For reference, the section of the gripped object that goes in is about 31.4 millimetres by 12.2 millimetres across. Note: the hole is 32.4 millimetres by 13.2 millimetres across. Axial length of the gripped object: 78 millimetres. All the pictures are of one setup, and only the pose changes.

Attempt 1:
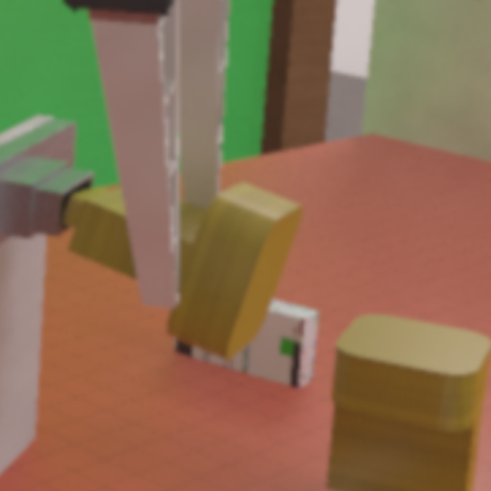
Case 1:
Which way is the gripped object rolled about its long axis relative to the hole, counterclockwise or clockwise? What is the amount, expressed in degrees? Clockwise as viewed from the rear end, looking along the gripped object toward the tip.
clockwise, 6°

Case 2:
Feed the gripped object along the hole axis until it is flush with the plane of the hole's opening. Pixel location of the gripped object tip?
(73, 203)

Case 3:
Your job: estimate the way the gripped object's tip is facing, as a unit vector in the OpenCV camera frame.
[-0.89, -0.34, 0.30]

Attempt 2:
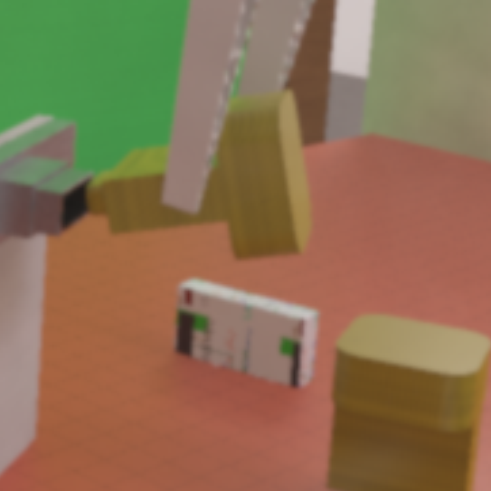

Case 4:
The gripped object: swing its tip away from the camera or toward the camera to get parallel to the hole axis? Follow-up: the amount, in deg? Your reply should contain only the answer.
away, 3°

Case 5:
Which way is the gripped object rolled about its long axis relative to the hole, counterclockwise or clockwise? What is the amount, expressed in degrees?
clockwise, 1°

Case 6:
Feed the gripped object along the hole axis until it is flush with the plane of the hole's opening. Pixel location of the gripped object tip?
(77, 190)

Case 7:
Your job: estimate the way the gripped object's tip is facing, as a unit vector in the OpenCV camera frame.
[-0.97, 0.13, 0.22]

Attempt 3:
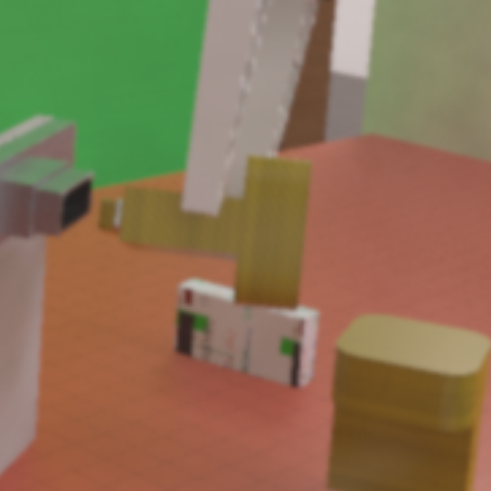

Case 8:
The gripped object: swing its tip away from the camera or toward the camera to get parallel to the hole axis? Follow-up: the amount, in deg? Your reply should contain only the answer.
away, 10°

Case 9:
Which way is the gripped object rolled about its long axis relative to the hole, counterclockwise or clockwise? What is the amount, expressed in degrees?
clockwise, 20°

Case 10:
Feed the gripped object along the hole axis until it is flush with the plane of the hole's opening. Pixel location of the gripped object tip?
(78, 212)

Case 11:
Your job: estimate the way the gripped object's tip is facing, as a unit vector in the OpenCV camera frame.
[-0.99, -0.10, 0.12]

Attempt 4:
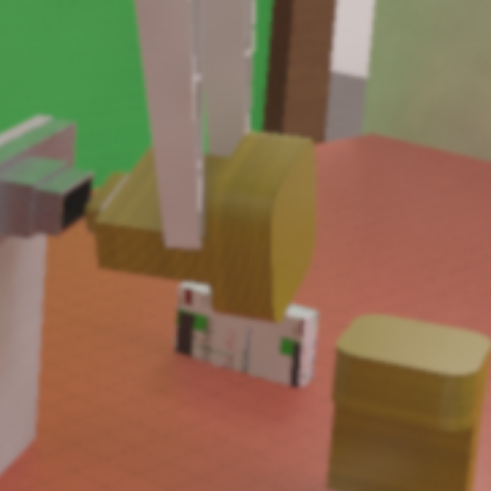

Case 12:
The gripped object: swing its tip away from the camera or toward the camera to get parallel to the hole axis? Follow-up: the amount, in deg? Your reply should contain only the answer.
toward, 4°

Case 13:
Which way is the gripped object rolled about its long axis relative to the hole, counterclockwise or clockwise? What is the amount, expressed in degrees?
counterclockwise, 17°

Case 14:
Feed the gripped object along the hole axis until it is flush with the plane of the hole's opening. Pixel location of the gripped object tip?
(77, 198)

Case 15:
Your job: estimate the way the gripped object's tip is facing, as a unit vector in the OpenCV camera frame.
[-0.93, -0.11, 0.36]

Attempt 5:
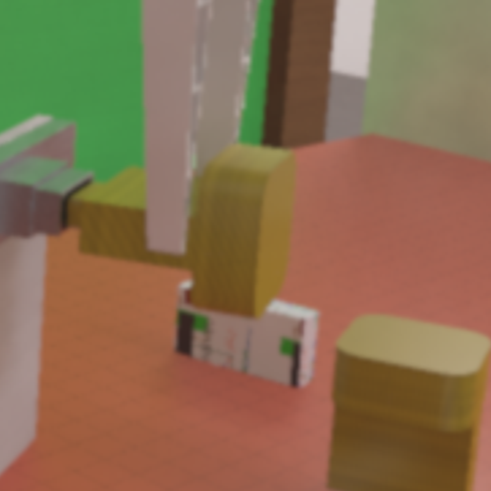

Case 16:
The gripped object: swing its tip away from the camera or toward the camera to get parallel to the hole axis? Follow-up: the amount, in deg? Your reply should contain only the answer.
0°

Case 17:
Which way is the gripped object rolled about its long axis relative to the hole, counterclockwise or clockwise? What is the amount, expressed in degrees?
0°

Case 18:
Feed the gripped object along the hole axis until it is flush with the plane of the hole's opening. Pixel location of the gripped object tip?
(76, 203)

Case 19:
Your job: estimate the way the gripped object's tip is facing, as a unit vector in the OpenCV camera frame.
[-0.95, -0.12, 0.30]

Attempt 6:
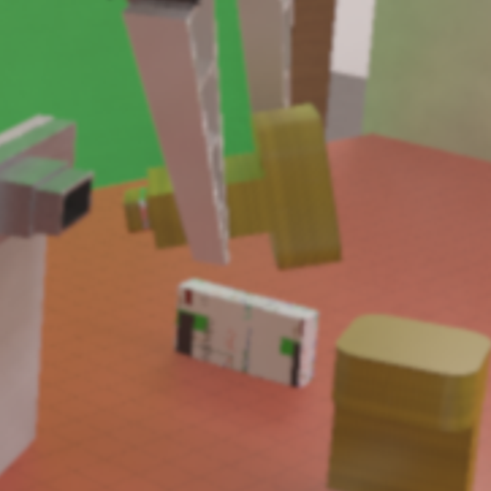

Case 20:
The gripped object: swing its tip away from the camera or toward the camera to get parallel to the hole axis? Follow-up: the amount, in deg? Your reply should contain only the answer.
away, 13°

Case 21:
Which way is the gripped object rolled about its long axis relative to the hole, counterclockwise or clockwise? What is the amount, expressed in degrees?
clockwise, 2°

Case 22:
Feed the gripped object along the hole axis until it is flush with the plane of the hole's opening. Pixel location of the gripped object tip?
(79, 204)

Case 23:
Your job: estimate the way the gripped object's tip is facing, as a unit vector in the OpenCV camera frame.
[-0.99, 0.16, 0.04]

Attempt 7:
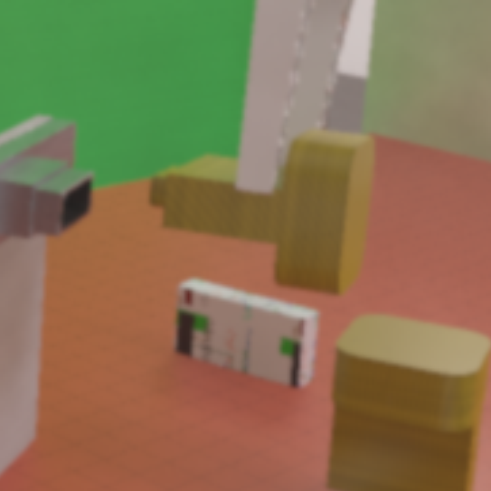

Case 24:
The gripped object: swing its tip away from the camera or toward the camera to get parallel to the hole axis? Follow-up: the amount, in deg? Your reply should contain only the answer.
0°

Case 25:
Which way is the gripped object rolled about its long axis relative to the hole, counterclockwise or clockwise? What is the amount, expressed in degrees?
clockwise, 5°

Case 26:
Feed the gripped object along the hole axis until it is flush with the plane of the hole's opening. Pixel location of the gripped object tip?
(91, 175)

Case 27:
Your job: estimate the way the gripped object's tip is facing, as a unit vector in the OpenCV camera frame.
[-0.95, -0.12, 0.30]

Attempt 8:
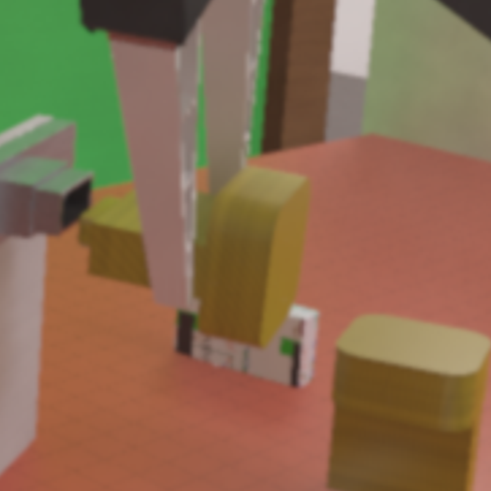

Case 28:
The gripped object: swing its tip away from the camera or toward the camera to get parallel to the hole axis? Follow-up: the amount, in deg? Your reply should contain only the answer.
toward, 1°

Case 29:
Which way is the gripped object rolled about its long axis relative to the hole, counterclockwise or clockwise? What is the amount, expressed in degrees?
counterclockwise, 3°

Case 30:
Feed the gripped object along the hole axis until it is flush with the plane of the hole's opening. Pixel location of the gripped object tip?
(74, 217)

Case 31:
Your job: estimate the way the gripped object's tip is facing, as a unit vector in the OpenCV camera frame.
[-0.94, -0.17, 0.31]
